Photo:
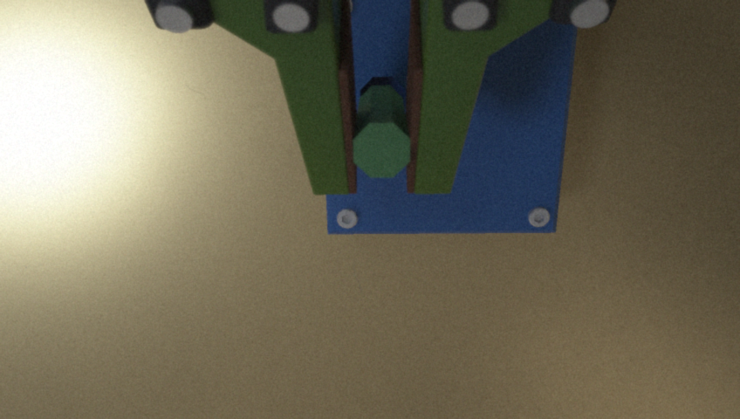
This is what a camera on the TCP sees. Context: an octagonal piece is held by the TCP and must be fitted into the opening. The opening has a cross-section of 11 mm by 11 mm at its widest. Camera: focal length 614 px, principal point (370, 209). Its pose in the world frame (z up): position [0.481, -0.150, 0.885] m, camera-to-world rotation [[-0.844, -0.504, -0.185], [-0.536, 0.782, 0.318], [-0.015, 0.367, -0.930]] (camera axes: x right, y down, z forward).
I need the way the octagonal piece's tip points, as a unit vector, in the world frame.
[0.00, 0.00, -1.00]
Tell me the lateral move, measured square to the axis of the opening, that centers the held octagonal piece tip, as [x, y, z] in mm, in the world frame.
[-0.3, -0.3, 0.0]
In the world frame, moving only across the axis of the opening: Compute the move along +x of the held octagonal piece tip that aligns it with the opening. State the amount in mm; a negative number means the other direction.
-0.3
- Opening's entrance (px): (382, 99)
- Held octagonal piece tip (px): (381, 106)
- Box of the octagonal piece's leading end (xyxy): [359, 85, 402, 128]
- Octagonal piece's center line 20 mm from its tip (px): (381, 127)
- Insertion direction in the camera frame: [0.02, -0.37, 0.93]
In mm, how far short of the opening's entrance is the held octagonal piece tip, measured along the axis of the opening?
Hard to tell when looking along the axis: roughly 2 to 18 mm. A look from the side would help.
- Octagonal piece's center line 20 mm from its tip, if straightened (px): (381, 128)
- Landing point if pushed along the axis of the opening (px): (380, 99)
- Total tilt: 0 degrees
